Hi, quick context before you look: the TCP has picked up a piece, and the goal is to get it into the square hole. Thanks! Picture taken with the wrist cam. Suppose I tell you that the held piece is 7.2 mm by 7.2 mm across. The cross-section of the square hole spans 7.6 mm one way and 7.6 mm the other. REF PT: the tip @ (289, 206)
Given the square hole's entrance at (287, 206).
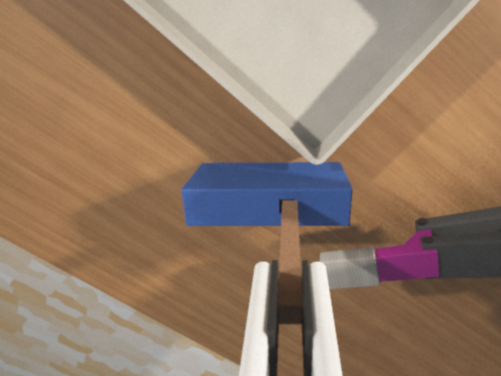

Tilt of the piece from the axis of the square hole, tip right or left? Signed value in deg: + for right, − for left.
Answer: 0.0
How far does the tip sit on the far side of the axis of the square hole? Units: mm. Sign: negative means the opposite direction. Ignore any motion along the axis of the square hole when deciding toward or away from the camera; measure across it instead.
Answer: -0.4
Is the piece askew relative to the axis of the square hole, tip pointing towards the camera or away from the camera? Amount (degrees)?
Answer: 0.0°
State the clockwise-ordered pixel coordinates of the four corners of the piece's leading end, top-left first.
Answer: (283, 200), (296, 200), (296, 212), (283, 212)
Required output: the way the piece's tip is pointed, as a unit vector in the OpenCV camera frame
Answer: [0.02, -0.40, 0.92]
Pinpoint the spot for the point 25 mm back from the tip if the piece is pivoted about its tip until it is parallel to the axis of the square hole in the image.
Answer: (289, 230)
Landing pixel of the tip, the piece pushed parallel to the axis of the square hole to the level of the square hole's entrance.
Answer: (289, 205)
